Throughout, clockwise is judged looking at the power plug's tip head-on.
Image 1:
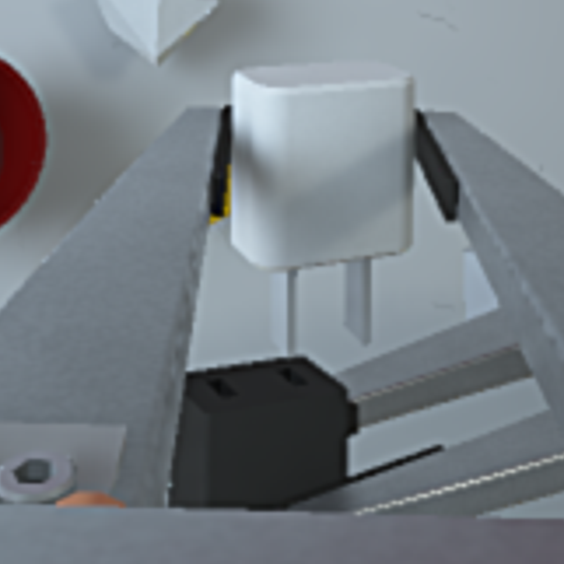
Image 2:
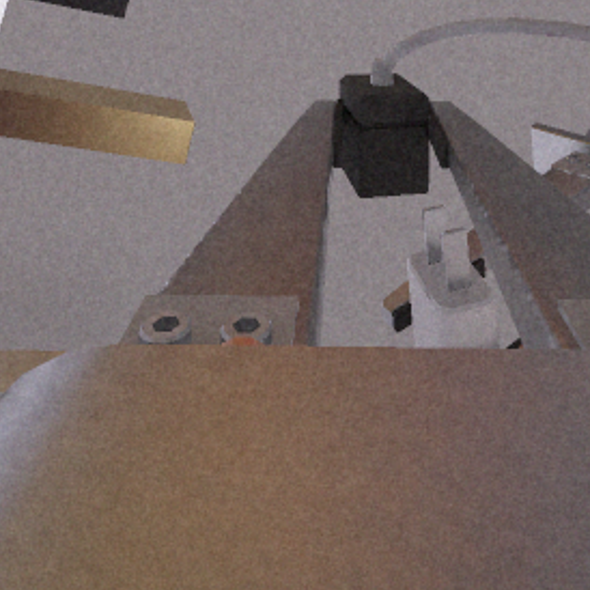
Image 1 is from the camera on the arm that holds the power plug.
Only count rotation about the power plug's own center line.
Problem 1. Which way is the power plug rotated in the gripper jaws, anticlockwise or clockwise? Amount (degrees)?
Clockwise, 22 deg

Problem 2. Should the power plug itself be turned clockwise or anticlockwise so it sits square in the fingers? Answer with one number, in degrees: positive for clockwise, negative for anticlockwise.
-22
